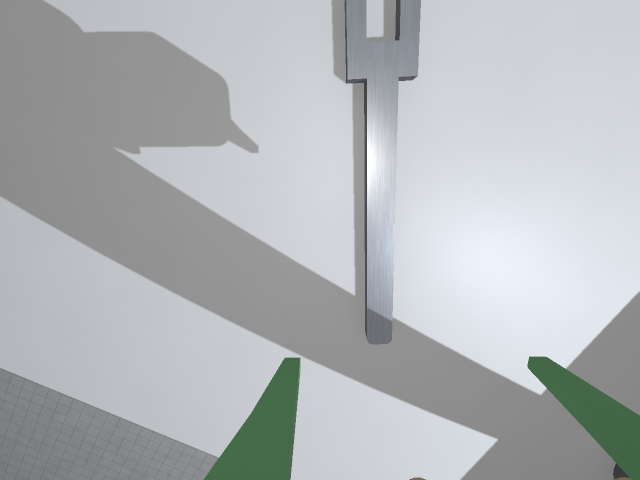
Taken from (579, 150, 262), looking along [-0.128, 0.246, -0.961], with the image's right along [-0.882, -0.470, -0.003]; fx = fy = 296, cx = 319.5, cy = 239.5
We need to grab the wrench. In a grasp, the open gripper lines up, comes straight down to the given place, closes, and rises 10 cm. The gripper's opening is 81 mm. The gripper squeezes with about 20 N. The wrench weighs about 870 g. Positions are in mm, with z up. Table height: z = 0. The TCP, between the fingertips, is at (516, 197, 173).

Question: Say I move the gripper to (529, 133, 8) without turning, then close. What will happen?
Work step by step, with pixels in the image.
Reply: Open fingertips: (335, 165) and (432, 164)
Their height above the table: 8 mm
Way in: clear.
The fingers overlap it by 6 mm from their tips.
Width at the pads: 23 mm
Once gripped, the pads press on it head-on.
Weight: about 870 g
Center of mass: (379, 178), 11 mm horizontally from the middle of where it's gripped
The pads can hold that.
Answer: It's held firmly, and lifts cleanly.

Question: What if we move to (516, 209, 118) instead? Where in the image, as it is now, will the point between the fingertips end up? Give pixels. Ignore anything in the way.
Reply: (371, 310)

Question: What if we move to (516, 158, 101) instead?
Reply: (412, 223)

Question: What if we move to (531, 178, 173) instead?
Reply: (405, 301)

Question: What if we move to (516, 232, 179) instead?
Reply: (366, 445)
